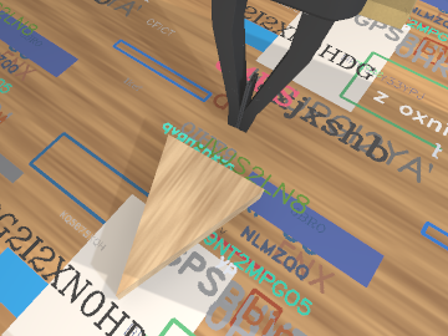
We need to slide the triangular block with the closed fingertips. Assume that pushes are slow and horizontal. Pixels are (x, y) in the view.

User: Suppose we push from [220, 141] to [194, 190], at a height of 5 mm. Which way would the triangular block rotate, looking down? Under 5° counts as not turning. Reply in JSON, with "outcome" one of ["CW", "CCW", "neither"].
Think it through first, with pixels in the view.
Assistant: In the view, it goes mostly down.
The center of mass is at [185, 205].
The push's line passes through the center of mass.
Pushing down, through the center of mass, slides it with almost no turn.
Answer: {"outcome": "neither"}
